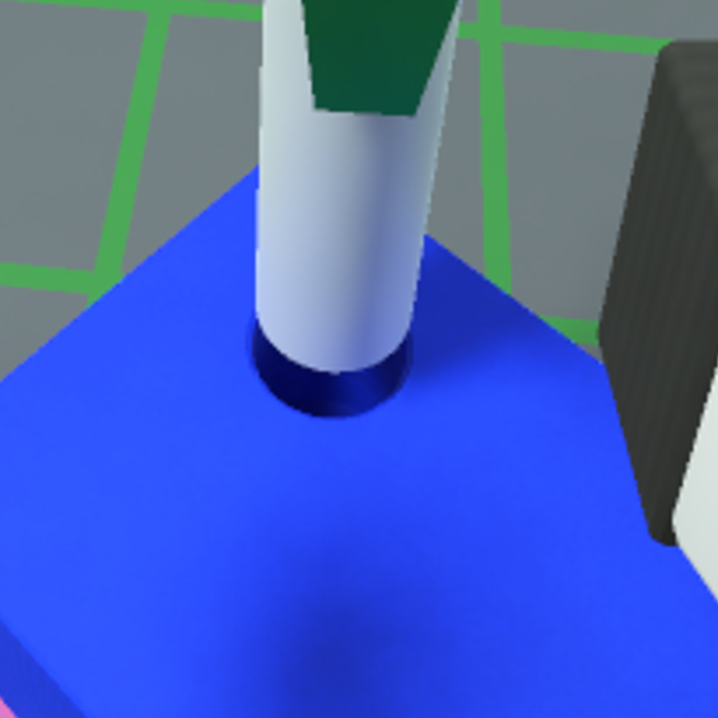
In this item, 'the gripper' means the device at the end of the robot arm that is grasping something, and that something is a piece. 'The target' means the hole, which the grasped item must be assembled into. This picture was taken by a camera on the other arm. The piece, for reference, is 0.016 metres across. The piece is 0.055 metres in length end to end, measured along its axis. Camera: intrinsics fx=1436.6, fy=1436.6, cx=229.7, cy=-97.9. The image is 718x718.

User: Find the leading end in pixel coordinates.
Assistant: [333, 301]

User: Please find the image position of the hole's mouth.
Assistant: [329, 343]

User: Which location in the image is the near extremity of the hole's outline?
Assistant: [322, 414]

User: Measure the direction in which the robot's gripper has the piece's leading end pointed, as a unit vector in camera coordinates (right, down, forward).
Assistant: [0.00, 0.75, 0.66]

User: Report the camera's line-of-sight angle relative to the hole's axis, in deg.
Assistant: 32

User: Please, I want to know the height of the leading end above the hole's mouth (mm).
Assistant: 8

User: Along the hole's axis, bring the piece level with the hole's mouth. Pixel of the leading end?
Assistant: [329, 343]

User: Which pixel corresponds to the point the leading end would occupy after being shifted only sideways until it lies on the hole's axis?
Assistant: [333, 300]

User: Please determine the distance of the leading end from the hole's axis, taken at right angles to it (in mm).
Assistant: 0
